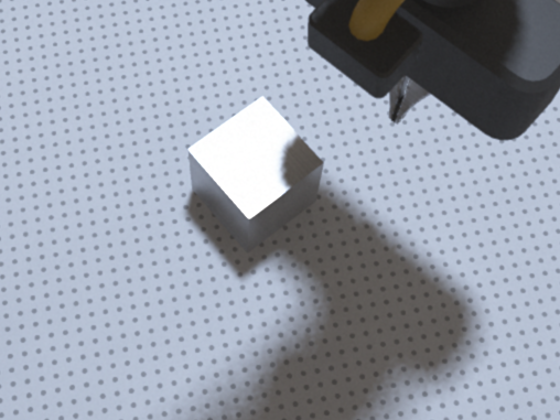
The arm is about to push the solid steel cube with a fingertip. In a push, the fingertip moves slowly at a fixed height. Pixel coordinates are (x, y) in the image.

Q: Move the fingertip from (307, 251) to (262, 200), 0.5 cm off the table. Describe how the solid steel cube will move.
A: It slides along with almost no turn.
